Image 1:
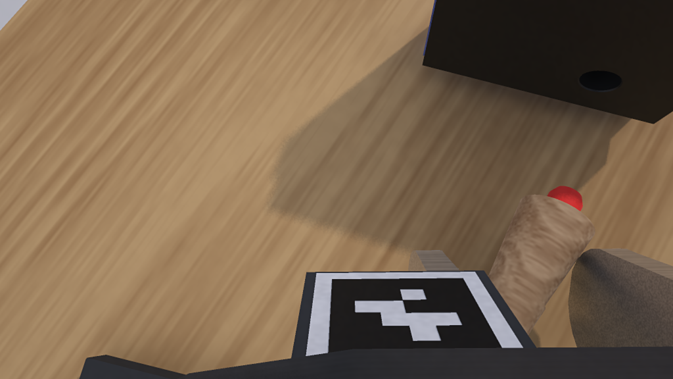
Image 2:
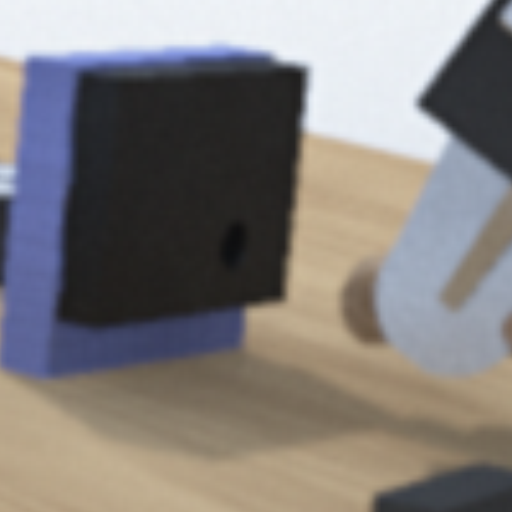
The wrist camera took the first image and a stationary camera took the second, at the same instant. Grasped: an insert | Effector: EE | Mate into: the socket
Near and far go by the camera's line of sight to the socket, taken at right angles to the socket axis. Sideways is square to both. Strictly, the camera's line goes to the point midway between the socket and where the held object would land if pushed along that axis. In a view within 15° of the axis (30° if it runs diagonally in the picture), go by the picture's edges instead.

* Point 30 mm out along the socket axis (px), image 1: (563, 256)
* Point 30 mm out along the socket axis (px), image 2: (426, 285)
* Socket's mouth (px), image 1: (599, 81)
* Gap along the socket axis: 19.0 mm
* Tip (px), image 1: (568, 193)

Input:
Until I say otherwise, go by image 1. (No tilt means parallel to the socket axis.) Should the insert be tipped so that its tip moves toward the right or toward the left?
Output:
Its tip should move toward the left.

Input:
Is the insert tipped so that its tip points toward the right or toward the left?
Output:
Its tip points toward the right.

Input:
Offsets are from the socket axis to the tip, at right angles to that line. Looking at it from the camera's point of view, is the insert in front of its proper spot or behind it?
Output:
behind
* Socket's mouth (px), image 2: (234, 245)

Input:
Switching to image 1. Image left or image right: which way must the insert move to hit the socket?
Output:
Image right
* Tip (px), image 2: (351, 296)
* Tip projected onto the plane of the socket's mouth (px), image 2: (232, 270)
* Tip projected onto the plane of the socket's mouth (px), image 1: (590, 91)
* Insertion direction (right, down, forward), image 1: [0.30, -0.92, 0.23]

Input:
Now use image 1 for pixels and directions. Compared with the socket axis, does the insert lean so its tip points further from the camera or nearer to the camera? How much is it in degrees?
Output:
11° further
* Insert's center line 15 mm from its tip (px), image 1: (527, 270)
